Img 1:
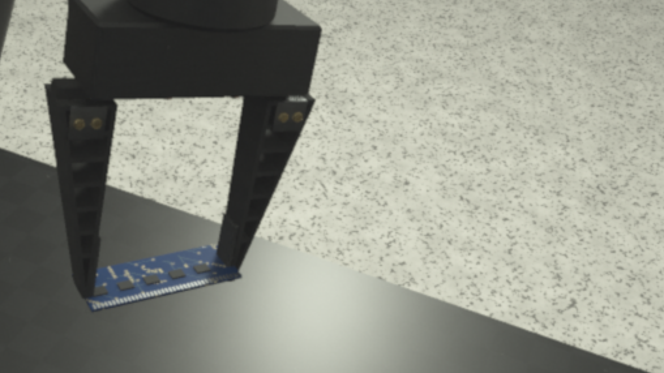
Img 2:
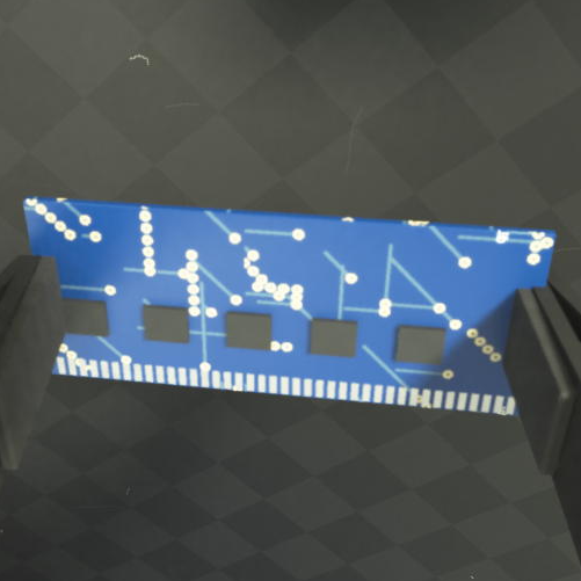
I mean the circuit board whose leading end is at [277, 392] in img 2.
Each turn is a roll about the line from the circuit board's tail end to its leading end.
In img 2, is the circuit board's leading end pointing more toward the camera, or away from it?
away
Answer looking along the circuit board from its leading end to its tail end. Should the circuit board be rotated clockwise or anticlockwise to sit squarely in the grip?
clockwise
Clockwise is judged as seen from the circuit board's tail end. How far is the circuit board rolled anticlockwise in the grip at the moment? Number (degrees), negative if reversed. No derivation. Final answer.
-7
